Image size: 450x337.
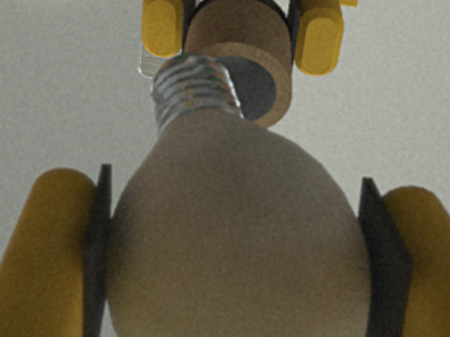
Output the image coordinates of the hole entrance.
(233, 90)
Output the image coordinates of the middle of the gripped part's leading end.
(188, 83)
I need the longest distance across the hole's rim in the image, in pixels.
85 px
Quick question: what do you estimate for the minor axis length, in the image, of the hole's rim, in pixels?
66 px
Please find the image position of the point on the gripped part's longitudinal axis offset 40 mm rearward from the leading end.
(235, 267)
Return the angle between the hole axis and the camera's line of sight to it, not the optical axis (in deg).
40 degrees
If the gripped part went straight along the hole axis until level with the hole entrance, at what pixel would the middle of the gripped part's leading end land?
(190, 75)
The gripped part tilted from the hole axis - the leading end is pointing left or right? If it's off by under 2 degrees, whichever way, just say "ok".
left
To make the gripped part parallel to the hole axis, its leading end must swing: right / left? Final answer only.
right
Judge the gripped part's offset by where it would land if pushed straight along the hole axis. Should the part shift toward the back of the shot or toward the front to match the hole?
Toward the back
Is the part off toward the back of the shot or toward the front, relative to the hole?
Toward the front
